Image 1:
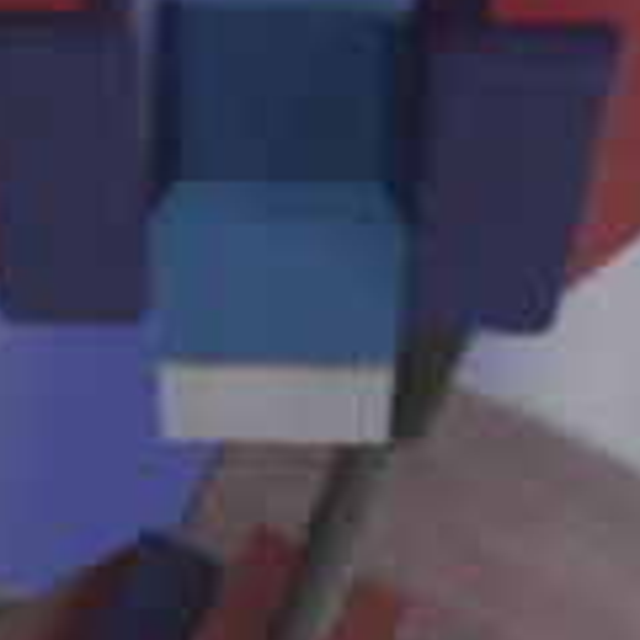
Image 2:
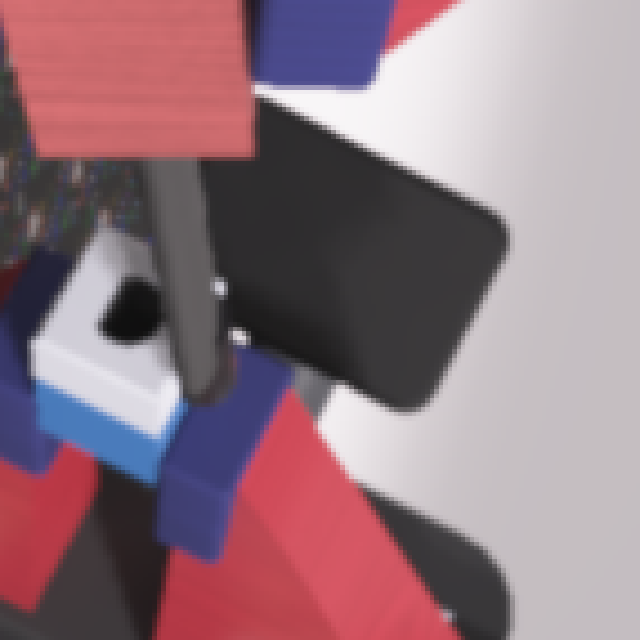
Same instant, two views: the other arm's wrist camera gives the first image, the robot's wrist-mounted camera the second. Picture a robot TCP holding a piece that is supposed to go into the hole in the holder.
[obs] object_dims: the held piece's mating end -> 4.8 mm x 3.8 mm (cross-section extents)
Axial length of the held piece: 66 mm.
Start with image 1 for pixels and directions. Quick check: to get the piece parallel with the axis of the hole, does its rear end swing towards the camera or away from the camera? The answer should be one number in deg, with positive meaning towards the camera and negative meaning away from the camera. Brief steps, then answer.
Tip at (423,315)
30 mm back along its center line: (335,537)
If it were straight, that would be at (395,534)
The difference has a component of 8.5 px towards the camera
At about 17.29 px/mm, that's 8.5 / 17.29 = 0.5 mm
Its rear end leans asin(0.5 / 30) = 1° that way, so its tip points away from the camera
Answer: -1
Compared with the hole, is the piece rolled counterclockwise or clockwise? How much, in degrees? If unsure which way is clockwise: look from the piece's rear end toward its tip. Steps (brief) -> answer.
Across its tip, its midline runs from (386,296) to (460,334)
Matched to the hole, that would run from (382,313) to (464,318)
So it's rolled about 26° counterclockwise
Answer: Counterclockwise, 26 degrees
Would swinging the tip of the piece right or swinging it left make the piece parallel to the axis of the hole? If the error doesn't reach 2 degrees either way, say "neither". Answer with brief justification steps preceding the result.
Tip at (423,315)
30 mm back along its center line: (335,537)
If it were straight, that would be at (395,534)
The difference has a component of 59.2 px left
At about 18.34 px/mm, that's 59.2 / 18.34 = 3.2 mm
Its rear end leans asin(3.2 / 30) = 6° that way, so its tip points right
Answer: Left
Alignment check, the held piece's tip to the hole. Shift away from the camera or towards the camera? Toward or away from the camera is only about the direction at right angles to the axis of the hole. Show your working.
Tip at (423,315), hole at (276,342)
Gap along the axis ≈ 1.8 mm
Pushed straight in, it lands at (425,299)
Its miss has a component of 54.3 px away from the camera
Scale that way ≈ 20.5 px/mm
Offset = 54.3 / 20.5 = 2.6 mm
Answer: Towards
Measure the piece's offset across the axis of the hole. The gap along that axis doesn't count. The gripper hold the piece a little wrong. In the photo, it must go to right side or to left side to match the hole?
Left side
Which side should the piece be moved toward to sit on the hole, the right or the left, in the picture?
left
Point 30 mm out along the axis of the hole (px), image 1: (271,559)
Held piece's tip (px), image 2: (202,374)
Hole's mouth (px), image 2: (128,310)
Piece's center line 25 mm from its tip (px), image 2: (178,231)
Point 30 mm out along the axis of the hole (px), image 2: (134,153)
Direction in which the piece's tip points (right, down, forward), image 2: [0.07, 0.38, 0.92]
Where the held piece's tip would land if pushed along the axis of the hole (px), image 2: (201,382)
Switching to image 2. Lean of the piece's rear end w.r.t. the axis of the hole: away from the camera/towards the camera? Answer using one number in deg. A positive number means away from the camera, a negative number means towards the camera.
3
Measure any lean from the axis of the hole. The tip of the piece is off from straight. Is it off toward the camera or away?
toward
